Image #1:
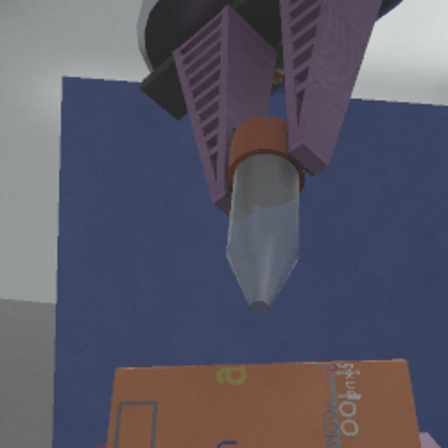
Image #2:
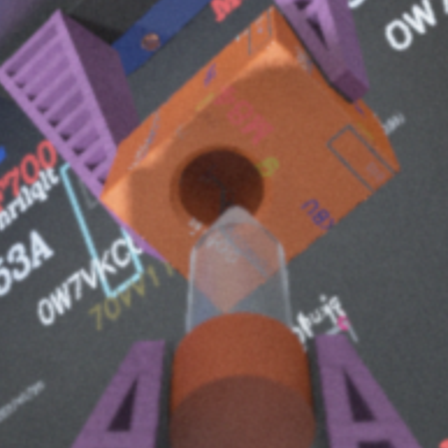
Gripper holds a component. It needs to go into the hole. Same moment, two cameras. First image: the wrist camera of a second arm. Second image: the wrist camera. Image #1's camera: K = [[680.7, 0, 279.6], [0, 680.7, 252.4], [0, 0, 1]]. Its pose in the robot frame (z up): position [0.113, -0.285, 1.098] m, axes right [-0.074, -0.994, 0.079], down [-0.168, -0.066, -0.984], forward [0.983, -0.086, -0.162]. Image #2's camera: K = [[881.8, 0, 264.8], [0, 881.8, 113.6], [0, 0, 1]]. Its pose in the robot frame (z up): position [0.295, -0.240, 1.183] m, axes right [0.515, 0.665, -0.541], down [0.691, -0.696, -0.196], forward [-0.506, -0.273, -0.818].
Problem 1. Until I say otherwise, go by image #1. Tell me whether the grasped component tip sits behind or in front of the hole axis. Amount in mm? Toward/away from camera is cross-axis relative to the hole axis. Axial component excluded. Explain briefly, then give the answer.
Image #1: leading end at x=259, y=306, hole at x=292, y=400
Image #2: leading end at x=236, y=216, hole at x=221, y=193
Let g be the gap along the axis, d the offset away from image #1's camera, and s the offset to the right in image #1
s ≈ -5.0 mm
In image #1 it looks 16.7 mm out along the axis: 0.92 g - 0.4 d - 0.01 s = 16.7
In image #2 it looks 3.5 mm out along the axis: 0.41 g + 0.63 d + 0.65 s = 3.5
Solving: g = 17.7 mm, d = -0.8 mm
Answer: In front, 0.8 mm
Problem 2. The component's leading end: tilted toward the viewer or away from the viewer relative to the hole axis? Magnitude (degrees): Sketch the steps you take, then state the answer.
Leading end at x=259, y=306
30 mm back along its center line: x=265, y=192
If it were straight, that would be at x=256, y=182
The difference has a component of 10.1 px away from the viewer
At about 3.21 px/mm, that's 10.1 / 3.21 = 3.1 mm
Its rear end leans asin(3.1 / 30) = 6° that way, so its leading end points toward the viewer
Answer: Toward, 6°
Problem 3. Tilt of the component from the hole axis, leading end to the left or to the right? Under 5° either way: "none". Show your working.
Leading end at x=259, y=306
30 mm back along its center line: x=265, y=192
If it were straight, that would be at x=256, y=182
The difference has a component of 8.5 px to the right
At about 4.82 px/mm, that's 8.5 / 4.82 = 1.8 mm
Its rear end leans asin(1.8 / 30) = 3° that way, so its leading end points to the left
Answer: none
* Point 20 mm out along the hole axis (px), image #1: x=286, y=298
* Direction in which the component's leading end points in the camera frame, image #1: [-0.02, 0.74, -0.67]
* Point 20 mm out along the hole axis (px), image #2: x=217, y=245
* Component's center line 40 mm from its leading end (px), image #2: x=241, y=399
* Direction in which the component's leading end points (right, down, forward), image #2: [-0.04, -0.44, 0.90]
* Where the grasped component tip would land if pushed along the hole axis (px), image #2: x=237, y=172
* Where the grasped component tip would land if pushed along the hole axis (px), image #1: x=261, y=399
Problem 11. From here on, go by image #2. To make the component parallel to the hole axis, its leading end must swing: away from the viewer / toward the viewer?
Away
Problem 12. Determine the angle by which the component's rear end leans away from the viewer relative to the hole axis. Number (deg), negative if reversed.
7
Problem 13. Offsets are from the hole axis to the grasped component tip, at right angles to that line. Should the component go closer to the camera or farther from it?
Farther
